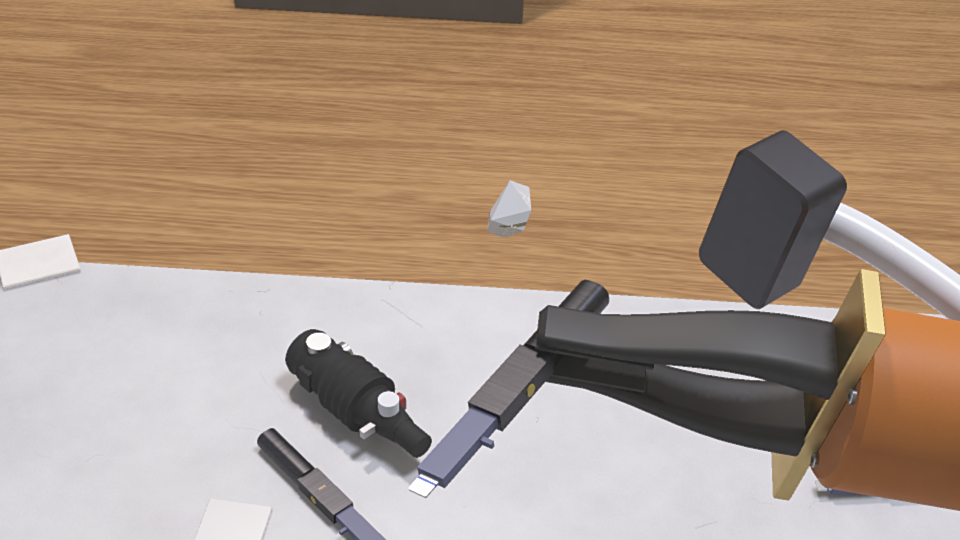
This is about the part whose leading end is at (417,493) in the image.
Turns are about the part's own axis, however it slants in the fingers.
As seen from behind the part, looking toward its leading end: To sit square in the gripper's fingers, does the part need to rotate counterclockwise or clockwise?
Counterclockwise
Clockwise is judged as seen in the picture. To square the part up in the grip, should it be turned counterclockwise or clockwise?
Clockwise
